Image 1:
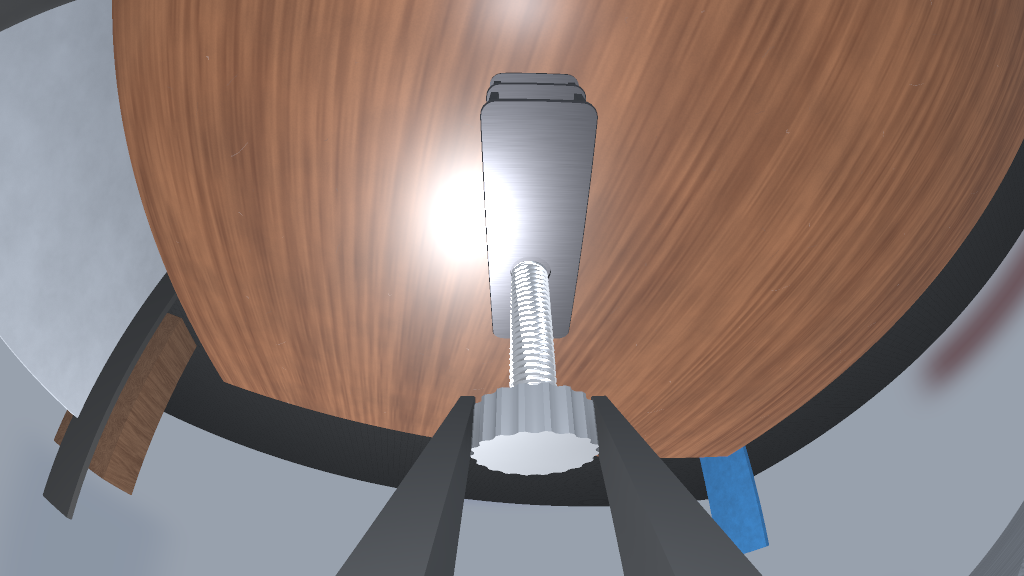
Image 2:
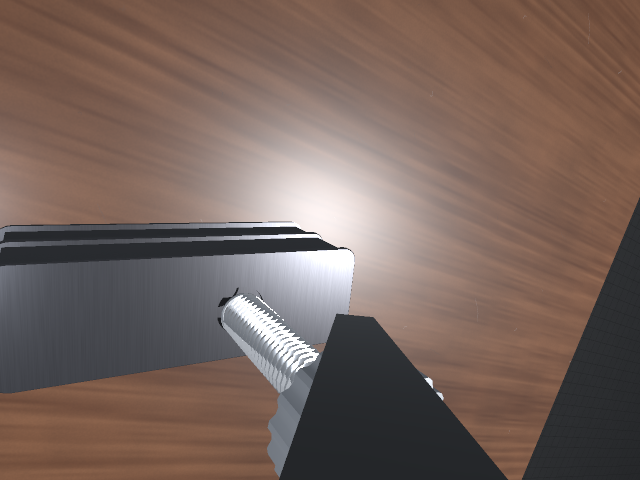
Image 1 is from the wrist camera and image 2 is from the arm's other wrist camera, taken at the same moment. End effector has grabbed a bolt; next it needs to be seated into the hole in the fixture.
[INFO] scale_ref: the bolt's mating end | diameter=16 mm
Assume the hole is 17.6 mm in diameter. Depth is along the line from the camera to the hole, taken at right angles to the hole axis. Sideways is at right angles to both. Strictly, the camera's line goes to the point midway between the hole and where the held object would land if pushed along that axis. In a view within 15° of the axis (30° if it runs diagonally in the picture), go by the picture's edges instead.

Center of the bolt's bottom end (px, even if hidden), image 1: (529, 273)
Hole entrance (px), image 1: (530, 272)
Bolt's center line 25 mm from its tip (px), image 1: (530, 317)
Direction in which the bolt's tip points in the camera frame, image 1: [0.00, -0.69, 0.72]
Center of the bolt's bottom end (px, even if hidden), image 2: (241, 313)
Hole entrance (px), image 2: (240, 310)
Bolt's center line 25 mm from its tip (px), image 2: (270, 342)
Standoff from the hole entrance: 1 mm
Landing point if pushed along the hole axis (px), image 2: (240, 311)
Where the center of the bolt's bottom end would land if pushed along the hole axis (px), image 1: (529, 271)
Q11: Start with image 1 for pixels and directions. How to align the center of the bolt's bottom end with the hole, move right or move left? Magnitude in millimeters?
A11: 1 mm right
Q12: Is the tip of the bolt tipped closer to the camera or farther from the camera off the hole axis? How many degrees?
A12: 0 degrees
